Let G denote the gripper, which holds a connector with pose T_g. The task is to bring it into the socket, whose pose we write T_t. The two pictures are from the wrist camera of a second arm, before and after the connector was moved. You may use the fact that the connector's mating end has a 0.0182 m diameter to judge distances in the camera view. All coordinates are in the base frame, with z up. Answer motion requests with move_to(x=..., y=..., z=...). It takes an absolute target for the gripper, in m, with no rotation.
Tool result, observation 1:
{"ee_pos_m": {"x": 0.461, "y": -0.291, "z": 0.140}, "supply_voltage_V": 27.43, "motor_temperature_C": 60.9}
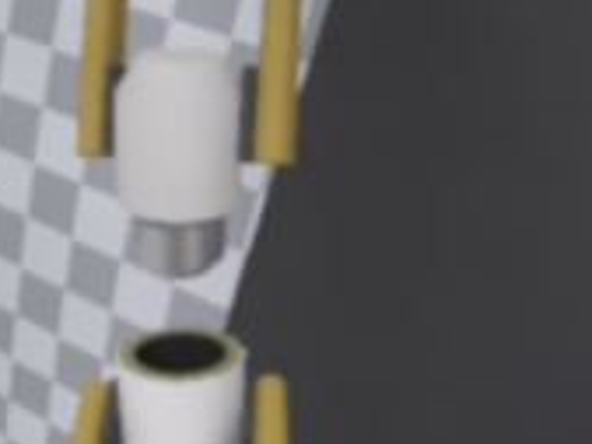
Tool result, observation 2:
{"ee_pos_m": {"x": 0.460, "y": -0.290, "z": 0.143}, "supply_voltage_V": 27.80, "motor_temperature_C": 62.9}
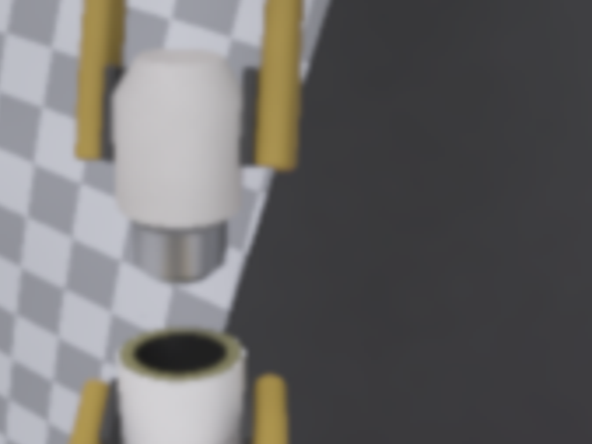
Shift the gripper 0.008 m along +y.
move_to(x=0.460, y=-0.282, z=0.143)
